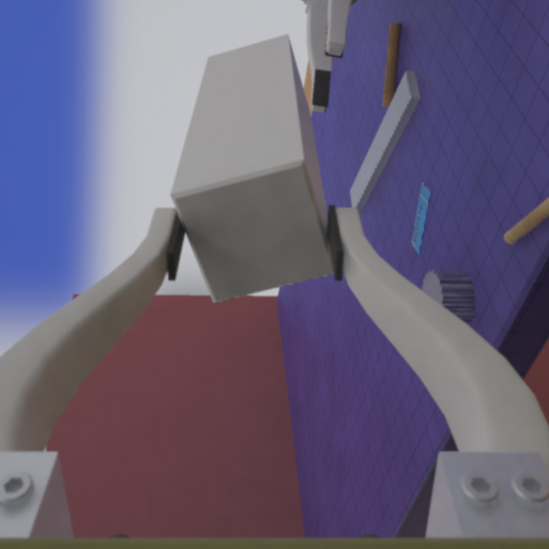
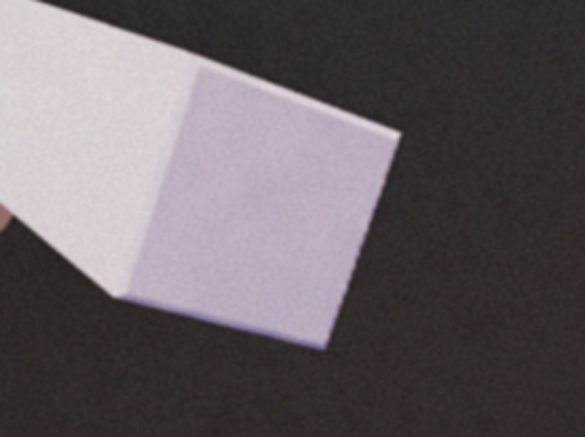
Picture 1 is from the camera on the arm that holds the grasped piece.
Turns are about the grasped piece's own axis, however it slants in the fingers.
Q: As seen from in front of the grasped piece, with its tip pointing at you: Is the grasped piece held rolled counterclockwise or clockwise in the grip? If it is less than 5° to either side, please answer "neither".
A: clockwise
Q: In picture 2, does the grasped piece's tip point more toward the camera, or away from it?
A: toward
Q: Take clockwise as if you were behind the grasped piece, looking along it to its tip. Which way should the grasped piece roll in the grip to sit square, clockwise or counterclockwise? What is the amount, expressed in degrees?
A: clockwise, 16°
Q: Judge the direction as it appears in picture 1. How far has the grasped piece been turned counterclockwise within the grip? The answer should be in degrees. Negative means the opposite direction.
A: 16
